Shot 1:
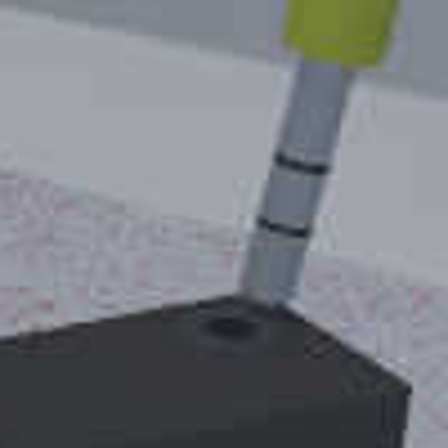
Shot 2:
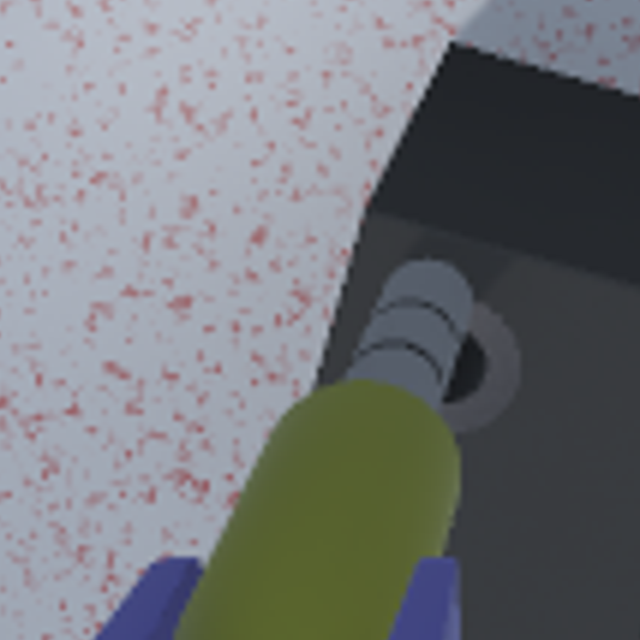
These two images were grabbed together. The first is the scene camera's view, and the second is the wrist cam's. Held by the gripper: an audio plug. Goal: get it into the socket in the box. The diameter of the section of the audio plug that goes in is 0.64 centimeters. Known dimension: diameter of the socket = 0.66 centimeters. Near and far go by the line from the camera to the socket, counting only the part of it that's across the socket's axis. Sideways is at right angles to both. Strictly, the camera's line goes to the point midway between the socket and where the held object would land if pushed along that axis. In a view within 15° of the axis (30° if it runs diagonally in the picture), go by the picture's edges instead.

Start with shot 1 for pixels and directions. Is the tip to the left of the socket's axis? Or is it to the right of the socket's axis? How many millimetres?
Right, 3.2 mm

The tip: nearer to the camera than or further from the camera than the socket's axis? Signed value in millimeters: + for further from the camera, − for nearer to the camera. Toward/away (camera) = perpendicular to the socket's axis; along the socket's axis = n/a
5.3

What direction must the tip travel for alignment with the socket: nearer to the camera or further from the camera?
Nearer

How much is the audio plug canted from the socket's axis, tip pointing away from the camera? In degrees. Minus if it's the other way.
-4.0

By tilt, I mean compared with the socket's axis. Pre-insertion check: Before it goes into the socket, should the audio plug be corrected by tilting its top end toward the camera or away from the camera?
Its top end should be tilted 4.0° toward the camera.

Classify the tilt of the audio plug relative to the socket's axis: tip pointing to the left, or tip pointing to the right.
Left

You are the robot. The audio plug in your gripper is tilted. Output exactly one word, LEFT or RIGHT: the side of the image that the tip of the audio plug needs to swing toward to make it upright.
RIGHT
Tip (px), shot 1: x=263, y=300
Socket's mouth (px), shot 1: x=231, y=328
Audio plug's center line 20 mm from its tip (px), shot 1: x=309, y=133
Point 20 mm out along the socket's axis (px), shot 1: x=251, y=161
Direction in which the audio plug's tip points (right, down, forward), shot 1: [-0.20, 0.87, 0.46]
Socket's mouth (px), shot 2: x=442, y=363
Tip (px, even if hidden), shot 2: x=429, y=297
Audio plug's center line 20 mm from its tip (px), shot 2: x=386, y=408
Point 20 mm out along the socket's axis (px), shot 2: x=380, y=517
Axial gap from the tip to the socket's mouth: 1.7 mm
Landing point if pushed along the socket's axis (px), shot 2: x=433, y=286
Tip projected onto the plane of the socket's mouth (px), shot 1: x=262, y=313
